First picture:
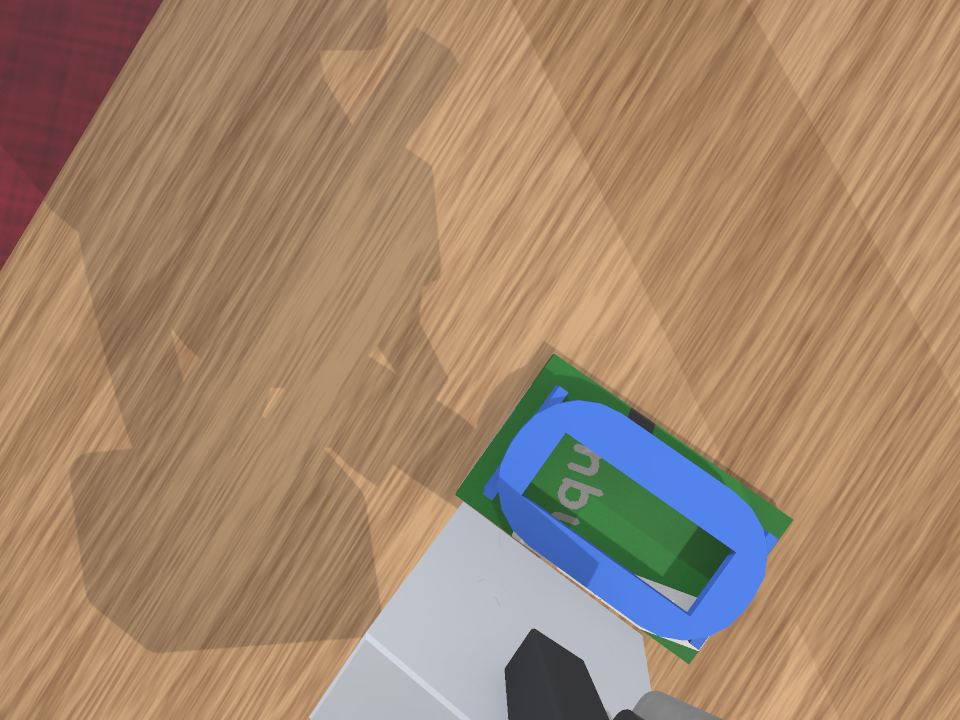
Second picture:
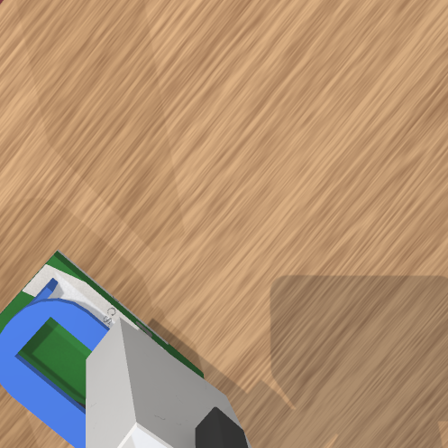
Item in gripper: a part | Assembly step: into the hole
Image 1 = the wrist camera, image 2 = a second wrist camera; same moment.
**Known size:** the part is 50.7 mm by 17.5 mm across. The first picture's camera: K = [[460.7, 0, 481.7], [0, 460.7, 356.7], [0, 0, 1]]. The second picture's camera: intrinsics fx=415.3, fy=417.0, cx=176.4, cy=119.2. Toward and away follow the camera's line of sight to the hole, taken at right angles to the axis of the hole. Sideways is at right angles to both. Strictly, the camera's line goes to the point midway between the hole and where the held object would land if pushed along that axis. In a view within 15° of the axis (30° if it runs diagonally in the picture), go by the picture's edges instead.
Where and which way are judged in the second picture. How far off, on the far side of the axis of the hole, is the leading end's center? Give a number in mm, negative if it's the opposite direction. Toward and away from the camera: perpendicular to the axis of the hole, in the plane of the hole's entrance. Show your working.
The second picture: leading end at (158, 377), hole at (86, 381)
The first picture: leading end at (529, 591), hole at (627, 523)
Let g be the gap along the axis, d the offset away from the second picture's camera, and s the offset to the right in the second picture
s ≈ 25.9 mm
In the second picture it looks -6.1 mm out along the axis: 0.6 g + 0.79 d - 0.09 s = -6.1
In the first picture it looks -0.4 mm out along the axis: 0.39 g - 0.72 d - 0.58 s = -0.4
Solving: g = 11.9 mm, d = -13.8 mm
Answer: -13.8

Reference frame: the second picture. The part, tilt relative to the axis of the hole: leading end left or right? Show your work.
Leading end at (158, 377)
20 mm back along its center line: (169, 417)
If it were straight, that would be at (157, 422)
The difference has a component of 11.3 px right
At about 3.26 px/mm, that's 11.3 / 3.26 = 3.5 mm
Its rear end leans asin(3.5 / 20) = 10° that way, so its leading end points left
Answer: left

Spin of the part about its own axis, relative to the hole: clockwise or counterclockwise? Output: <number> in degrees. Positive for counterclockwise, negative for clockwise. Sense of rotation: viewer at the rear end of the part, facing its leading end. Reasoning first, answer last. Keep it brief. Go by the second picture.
Across its leading end, its midline runs from (143, 397) to (173, 357)
Matched to the hole, that would run from (143, 396) to (173, 358)
So it's rolled about 1° counterclockwise
Answer: 1

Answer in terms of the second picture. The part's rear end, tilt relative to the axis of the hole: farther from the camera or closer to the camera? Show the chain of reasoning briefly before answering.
Leading end at (158, 377)
20 mm back along its center line: (169, 417)
If it were straight, that would be at (157, 422)
The difference has a component of 5.4 px closer to the camera
At about 3.12 px/mm, that's 5.4 / 3.12 = 1.7 mm
Its rear end leans asin(1.7 / 20) = 5° that way, so its leading end points farther from the camera
Answer: closer
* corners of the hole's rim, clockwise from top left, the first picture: (565, 432), (736, 552), (690, 616), (521, 495)
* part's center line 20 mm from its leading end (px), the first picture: (516, 647)
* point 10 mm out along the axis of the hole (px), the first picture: (637, 537)
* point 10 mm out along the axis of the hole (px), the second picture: (81, 400)
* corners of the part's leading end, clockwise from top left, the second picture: (119, 318), (223, 395), (195, 433), (88, 358)
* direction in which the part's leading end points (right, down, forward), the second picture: [-0.21, -0.01, 0.98]
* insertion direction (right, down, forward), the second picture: [-0.03, -0.07, 1.00]
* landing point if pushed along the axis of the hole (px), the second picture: (158, 355)
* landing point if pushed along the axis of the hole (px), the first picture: (527, 570)

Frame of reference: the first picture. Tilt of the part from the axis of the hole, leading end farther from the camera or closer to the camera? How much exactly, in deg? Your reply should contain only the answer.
1° closer

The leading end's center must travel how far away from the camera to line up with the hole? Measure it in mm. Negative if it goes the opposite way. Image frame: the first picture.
-2.8

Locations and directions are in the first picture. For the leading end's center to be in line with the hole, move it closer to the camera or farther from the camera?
closer
